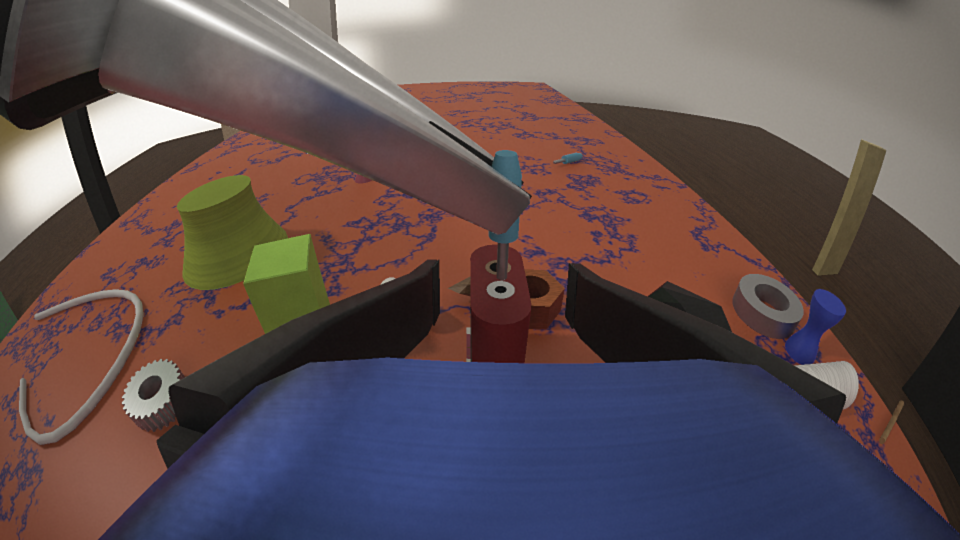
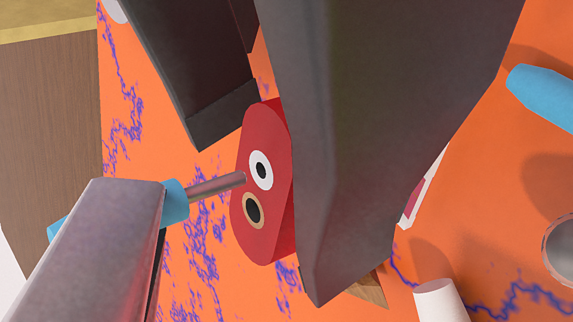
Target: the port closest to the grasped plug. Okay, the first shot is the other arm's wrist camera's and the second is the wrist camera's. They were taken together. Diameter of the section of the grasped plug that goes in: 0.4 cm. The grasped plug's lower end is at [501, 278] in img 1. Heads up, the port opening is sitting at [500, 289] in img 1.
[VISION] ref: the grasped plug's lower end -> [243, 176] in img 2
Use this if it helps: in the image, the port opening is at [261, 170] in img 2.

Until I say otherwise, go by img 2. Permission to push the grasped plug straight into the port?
Yes. It's lined up and straight, so guide it straight in.
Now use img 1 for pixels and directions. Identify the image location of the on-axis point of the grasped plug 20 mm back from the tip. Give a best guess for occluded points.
[503, 230]
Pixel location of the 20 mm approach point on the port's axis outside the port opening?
[502, 243]
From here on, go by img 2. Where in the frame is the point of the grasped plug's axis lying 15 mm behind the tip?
[190, 195]
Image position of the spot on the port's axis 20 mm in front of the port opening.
[190, 194]
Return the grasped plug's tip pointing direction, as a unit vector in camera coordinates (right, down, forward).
[0.80, -0.28, 0.53]
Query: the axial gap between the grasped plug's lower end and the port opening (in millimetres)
5.0 mm
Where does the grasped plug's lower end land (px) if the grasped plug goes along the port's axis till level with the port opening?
[260, 171]
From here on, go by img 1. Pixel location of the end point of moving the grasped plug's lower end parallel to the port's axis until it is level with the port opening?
[501, 288]
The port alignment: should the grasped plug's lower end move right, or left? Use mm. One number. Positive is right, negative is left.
-0.2
